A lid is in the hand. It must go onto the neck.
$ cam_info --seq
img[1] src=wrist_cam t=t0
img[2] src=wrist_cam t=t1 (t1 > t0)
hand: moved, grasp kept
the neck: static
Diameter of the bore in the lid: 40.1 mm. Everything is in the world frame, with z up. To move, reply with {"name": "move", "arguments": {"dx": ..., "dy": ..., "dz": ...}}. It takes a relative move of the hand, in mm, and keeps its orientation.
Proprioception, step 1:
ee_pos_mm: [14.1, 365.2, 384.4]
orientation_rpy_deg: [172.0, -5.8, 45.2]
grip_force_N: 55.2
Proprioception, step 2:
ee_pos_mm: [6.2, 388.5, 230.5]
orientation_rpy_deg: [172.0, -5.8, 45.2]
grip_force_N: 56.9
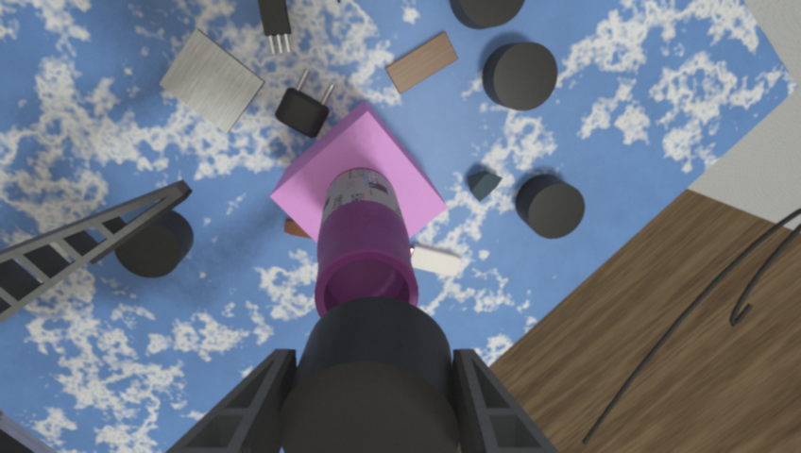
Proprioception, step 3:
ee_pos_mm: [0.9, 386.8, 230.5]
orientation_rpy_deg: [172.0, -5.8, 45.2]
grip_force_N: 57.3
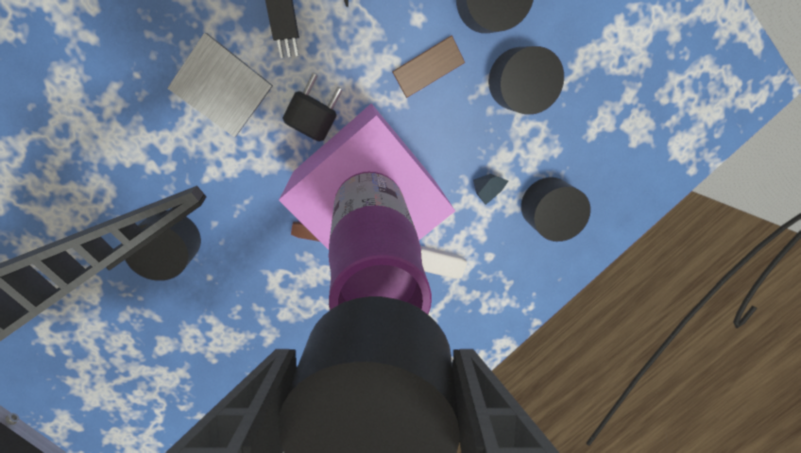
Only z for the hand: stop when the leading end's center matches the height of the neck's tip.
{"name": "move", "arguments": {"dx": 0.0, "dy": 0.0, "dz": -32.6}}
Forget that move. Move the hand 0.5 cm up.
{"name": "move", "arguments": {"dx": 0.0, "dy": 0.0, "dz": 5.0}}
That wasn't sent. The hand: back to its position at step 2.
{"name": "move", "arguments": {"dx": 5.3, "dy": 1.7, "dz": 0.0}}
